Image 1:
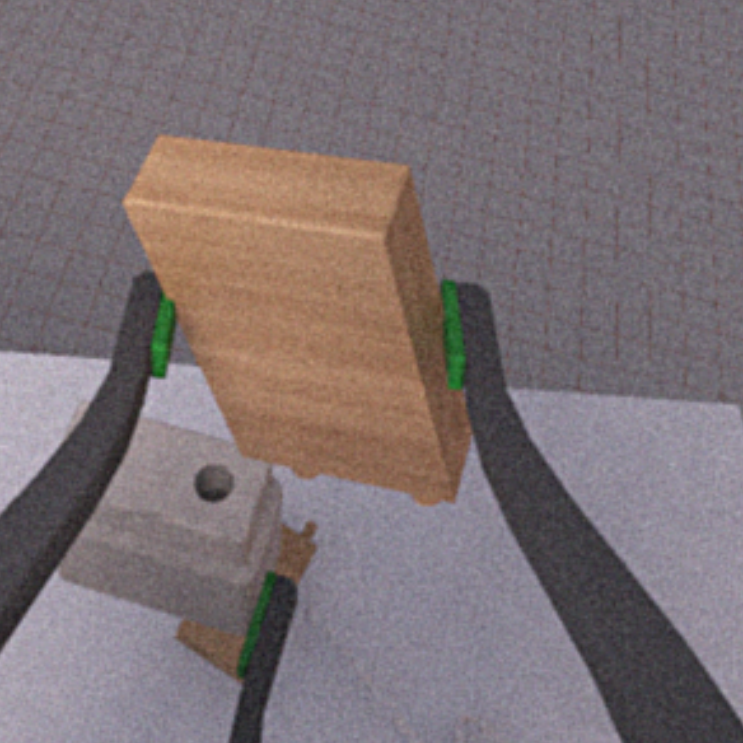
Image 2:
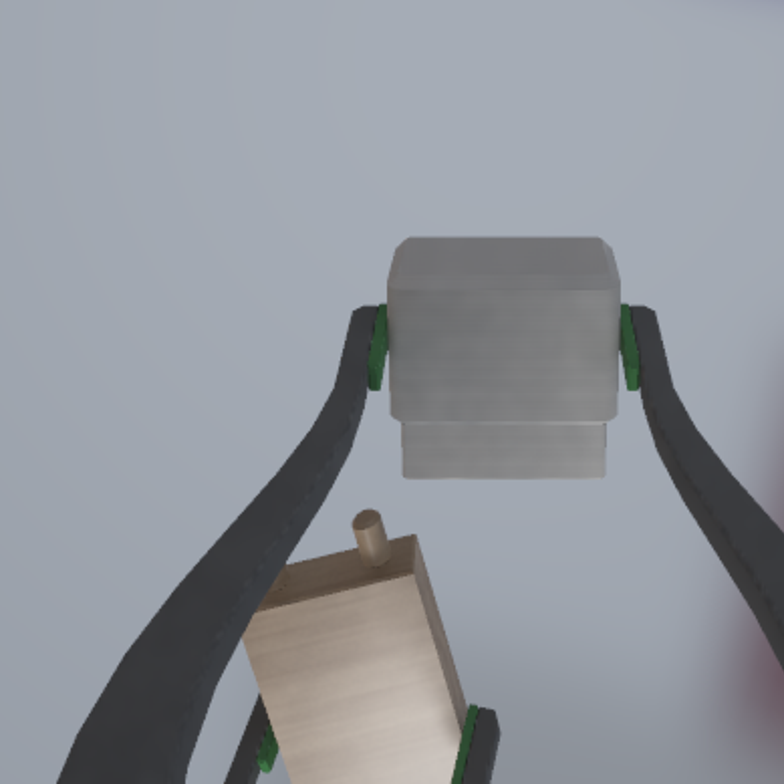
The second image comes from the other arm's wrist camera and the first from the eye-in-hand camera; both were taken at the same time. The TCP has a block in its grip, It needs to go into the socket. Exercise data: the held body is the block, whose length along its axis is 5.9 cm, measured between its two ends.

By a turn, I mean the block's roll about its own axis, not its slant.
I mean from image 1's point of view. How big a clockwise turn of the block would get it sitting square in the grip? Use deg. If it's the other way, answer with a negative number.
-17

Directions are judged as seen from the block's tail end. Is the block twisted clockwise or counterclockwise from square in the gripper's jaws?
Clockwise

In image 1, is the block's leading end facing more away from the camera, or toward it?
Away

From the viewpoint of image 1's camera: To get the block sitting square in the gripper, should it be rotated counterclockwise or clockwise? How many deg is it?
Counterclockwise, 17°
